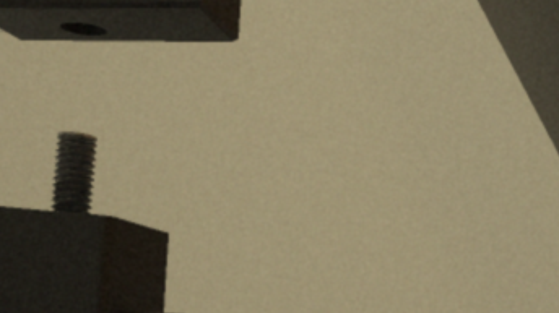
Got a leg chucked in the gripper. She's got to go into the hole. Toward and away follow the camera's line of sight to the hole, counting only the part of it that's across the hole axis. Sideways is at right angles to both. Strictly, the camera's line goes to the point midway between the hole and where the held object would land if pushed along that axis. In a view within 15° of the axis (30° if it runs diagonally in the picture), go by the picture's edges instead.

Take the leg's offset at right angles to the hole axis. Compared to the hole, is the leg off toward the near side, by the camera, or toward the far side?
Toward the far side, 7 mm.
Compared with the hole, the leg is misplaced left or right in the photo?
Right
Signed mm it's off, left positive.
-1 mm
